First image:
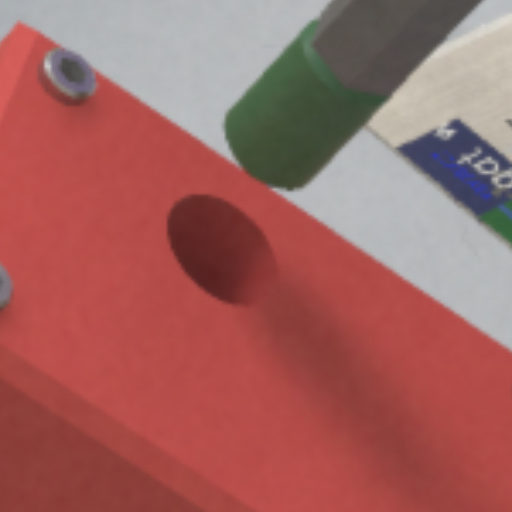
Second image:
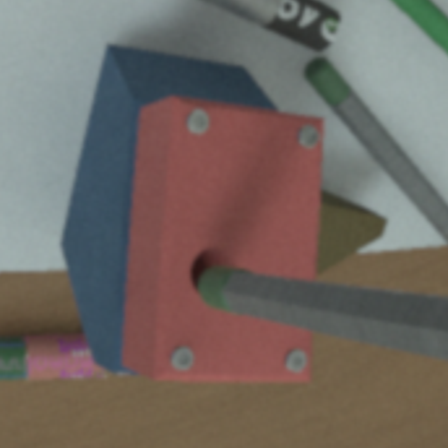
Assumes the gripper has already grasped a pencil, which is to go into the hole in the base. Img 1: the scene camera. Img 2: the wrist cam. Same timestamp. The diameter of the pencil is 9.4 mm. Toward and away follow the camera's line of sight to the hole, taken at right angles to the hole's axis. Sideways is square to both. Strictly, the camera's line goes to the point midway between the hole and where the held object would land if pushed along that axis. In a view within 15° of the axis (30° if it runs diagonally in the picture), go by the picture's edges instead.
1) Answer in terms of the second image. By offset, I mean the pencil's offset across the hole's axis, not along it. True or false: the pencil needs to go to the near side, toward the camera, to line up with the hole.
False
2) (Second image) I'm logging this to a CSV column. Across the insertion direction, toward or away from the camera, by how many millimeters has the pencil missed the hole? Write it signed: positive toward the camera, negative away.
2.7
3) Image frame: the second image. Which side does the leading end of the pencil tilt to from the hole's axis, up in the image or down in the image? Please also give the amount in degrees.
1.2° up
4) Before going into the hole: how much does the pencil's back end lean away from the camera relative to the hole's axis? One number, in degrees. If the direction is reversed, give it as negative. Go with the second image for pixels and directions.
-0.6
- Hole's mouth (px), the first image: (222, 249)
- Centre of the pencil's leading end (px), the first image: (263, 152)
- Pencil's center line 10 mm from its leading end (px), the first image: (326, 85)
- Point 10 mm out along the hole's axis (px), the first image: (286, 187)
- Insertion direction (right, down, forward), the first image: [-0.53, 0.59, 0.61]
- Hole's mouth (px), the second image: (214, 273)
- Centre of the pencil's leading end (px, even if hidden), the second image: (217, 287)
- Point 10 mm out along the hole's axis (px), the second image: (231, 275)
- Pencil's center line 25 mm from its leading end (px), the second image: (265, 296)
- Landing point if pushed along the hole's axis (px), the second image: (201, 284)
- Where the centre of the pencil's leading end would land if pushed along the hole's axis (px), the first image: (204, 211)
